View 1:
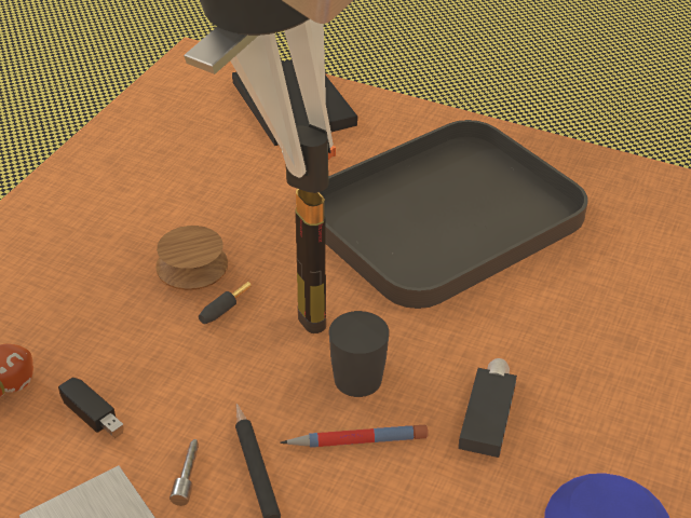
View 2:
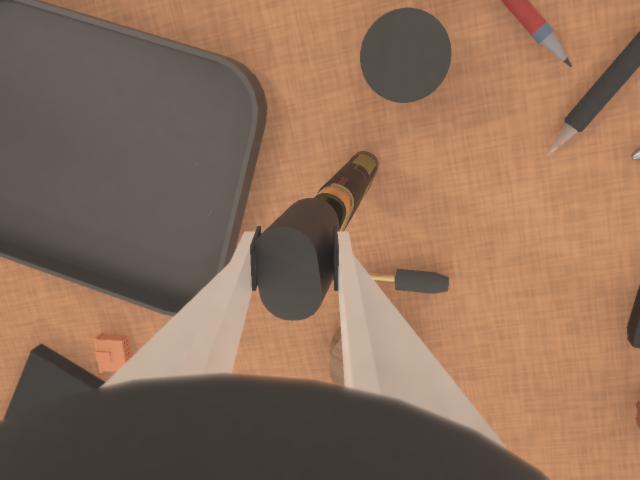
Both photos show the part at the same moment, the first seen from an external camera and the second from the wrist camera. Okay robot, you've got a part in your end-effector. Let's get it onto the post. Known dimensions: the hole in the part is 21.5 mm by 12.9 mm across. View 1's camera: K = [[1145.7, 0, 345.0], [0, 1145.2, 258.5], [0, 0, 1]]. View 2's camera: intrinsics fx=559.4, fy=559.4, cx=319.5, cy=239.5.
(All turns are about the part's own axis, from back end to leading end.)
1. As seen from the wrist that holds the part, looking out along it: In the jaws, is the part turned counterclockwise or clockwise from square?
Counterclockwise
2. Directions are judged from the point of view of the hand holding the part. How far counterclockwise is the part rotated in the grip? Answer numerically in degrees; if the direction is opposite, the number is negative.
+8
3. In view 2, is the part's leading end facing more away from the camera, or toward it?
Away
